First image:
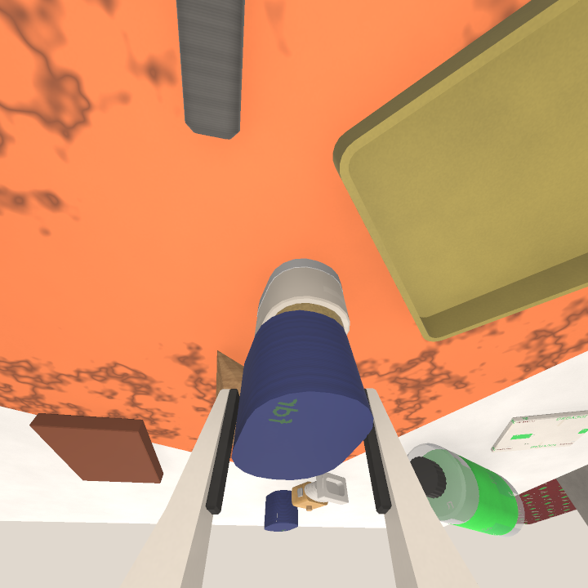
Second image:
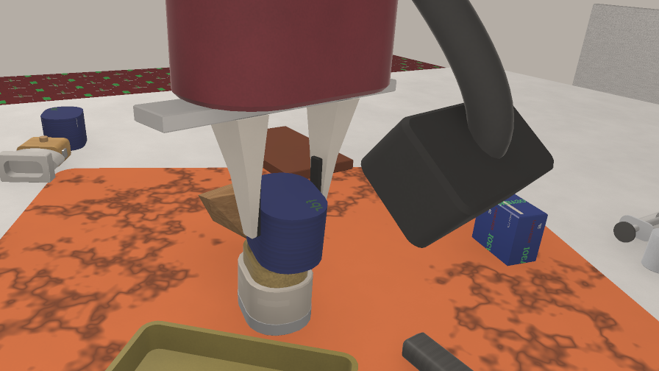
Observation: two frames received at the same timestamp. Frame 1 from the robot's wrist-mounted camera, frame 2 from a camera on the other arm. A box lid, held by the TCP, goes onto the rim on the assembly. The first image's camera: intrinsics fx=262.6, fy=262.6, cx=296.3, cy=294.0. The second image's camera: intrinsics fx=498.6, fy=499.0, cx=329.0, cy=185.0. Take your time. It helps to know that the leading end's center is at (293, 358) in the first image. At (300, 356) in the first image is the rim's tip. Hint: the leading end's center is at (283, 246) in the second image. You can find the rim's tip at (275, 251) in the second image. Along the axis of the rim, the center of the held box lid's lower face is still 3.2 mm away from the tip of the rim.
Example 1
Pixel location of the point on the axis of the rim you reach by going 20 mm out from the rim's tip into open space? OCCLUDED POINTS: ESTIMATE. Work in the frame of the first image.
(302, 409)

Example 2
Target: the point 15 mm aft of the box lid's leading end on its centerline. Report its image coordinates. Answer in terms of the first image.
(296, 395)

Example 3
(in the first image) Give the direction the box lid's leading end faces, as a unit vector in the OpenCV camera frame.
[-0.06, -0.56, 0.83]

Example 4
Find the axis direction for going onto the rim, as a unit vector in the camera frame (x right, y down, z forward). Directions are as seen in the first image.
[-0.02, -0.63, 0.78]

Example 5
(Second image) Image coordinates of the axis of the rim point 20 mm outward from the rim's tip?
(276, 214)

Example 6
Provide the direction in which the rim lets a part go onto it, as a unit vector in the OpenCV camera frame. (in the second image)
[-0.07, 0.92, 0.40]

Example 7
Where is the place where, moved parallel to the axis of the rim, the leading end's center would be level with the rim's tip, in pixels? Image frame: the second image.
(283, 252)

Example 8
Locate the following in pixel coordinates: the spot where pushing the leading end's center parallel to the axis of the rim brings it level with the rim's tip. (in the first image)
(293, 351)

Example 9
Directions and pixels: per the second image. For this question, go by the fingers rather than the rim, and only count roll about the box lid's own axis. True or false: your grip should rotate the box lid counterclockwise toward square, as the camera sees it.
True

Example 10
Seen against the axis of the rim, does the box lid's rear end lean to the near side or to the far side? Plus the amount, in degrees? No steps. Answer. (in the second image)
Near side, 5°

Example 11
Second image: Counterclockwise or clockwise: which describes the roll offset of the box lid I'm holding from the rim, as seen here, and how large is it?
Counterclockwise, 2°.

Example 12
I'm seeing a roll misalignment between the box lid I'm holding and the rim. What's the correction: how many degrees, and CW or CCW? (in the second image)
2° CW

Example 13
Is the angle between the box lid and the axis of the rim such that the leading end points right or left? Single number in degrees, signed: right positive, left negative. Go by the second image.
-1
